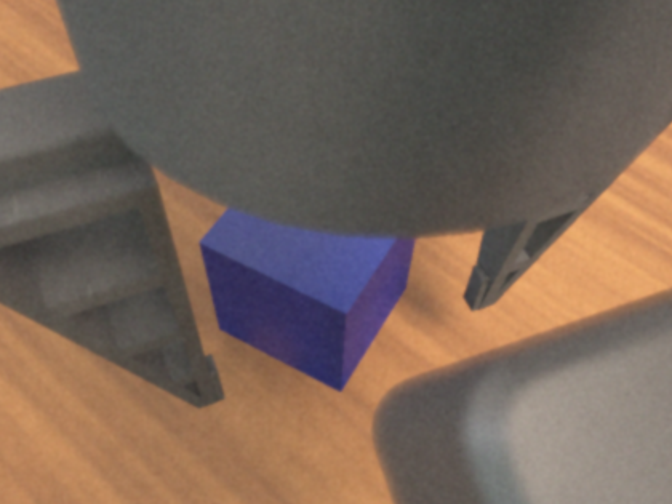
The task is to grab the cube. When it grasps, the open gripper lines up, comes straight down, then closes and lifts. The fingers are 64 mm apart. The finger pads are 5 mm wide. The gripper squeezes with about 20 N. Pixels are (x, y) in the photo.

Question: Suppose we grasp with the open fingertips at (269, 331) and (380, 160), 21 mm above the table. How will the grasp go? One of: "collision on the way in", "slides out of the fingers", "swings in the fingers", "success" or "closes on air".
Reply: success
